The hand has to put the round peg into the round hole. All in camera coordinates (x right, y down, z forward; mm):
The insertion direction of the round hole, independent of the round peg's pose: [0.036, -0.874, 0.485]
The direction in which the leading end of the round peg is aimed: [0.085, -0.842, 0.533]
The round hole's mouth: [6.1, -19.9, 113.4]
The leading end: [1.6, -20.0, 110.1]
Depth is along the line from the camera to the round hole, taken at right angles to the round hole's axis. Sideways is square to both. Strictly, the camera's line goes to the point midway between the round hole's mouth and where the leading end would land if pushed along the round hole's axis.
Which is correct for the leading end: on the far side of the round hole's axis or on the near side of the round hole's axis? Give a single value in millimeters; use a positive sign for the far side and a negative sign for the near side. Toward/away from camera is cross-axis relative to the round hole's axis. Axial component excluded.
-3
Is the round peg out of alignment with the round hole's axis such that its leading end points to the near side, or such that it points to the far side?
Far side
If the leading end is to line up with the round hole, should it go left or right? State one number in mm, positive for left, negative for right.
-4
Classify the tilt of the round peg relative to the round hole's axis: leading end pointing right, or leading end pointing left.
Right
